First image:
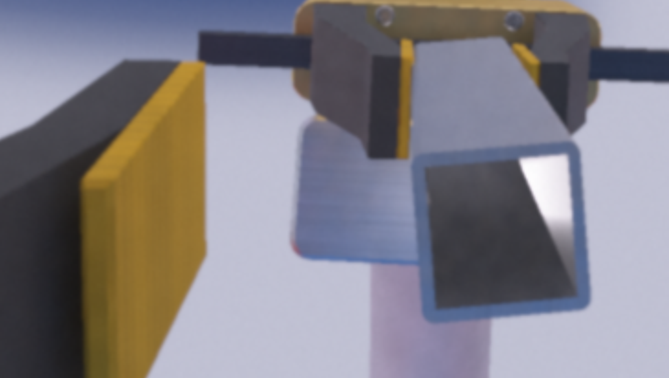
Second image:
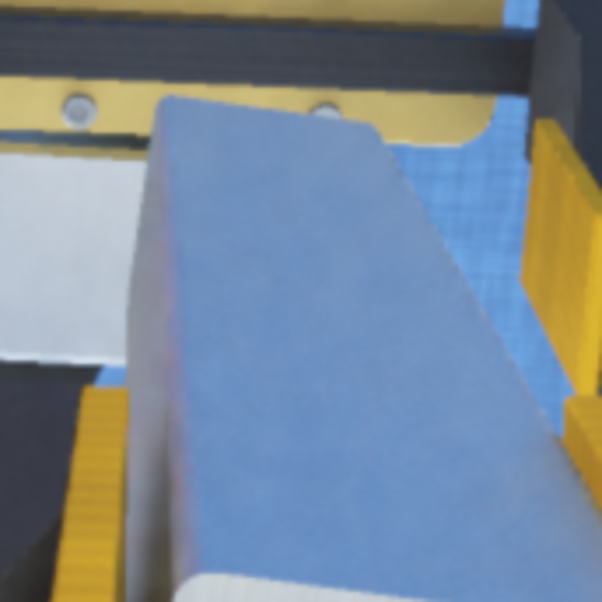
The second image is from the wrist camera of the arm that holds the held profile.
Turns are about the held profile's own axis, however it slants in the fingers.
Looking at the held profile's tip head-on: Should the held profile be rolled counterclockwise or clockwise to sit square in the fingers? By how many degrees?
clockwise, 7°
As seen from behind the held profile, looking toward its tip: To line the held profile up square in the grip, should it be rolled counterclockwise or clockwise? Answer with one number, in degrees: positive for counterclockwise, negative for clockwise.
+7
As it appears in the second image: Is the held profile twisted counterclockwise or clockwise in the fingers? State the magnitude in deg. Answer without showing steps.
clockwise, 7°
